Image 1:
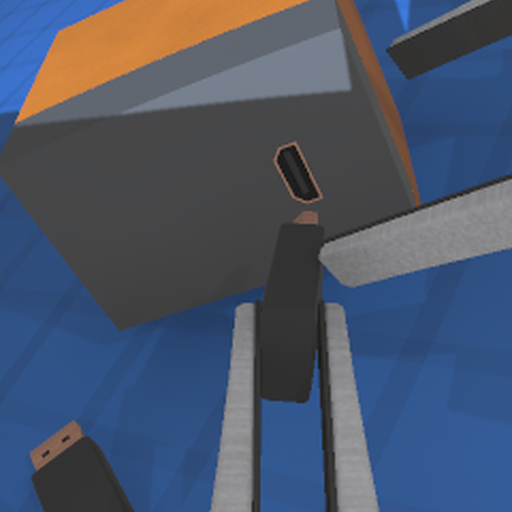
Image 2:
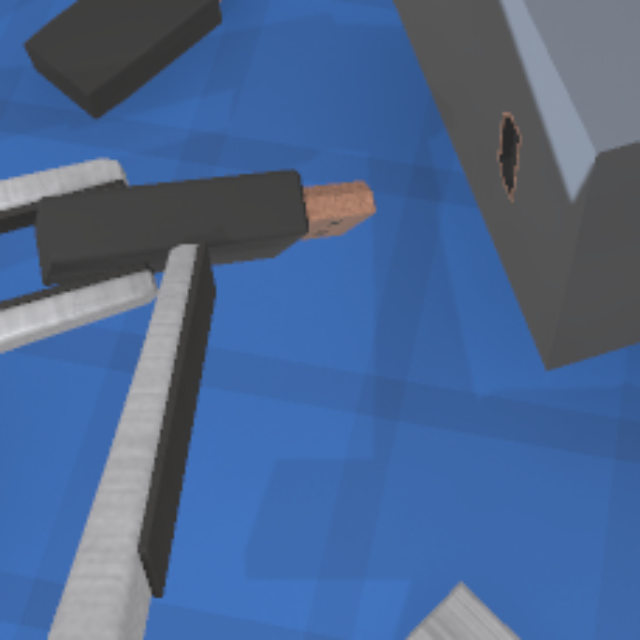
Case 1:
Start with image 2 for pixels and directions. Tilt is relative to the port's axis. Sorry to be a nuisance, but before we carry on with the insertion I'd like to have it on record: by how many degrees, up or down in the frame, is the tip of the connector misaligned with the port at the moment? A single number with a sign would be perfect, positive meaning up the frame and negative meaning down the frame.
-8°
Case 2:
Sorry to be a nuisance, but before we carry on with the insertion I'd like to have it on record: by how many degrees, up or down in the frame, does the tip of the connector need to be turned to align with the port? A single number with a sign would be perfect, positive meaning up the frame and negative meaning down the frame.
+8°
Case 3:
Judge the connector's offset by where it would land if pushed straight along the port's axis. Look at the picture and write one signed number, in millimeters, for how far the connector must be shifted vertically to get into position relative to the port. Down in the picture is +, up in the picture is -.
-1.3 mm
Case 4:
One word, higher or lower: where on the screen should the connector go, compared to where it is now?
higher
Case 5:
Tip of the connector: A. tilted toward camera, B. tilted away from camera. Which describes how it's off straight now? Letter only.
B
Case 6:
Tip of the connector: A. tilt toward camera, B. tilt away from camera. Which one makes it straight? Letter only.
A
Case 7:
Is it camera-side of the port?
No.
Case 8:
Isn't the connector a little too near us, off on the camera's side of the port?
No
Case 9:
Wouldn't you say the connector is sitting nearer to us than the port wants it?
No
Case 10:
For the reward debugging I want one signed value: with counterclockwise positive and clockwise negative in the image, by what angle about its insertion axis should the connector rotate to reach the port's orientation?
23°
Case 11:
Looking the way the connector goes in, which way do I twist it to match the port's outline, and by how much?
Counterclockwise, 23°
